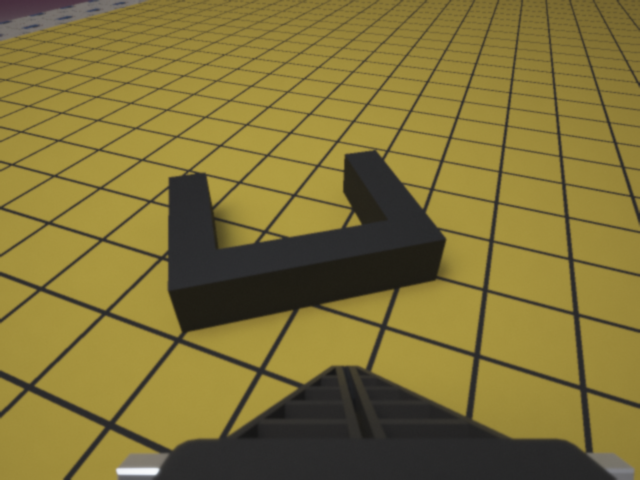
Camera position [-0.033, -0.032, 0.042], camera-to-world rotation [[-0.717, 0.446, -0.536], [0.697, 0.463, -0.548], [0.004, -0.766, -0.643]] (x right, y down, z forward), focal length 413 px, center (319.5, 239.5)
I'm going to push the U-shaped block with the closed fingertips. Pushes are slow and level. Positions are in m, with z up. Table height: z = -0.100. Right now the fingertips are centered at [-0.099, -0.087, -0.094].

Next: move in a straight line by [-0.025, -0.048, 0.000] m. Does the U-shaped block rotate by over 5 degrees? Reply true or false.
false

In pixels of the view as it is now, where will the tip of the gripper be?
[306, 272]

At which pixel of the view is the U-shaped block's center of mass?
[300, 238]

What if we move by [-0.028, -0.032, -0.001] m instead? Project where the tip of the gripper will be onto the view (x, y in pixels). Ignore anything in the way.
[336, 289]

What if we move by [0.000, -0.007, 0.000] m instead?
[330, 359]

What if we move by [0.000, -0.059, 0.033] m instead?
[239, 229]

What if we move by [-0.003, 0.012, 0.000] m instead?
[373, 387]
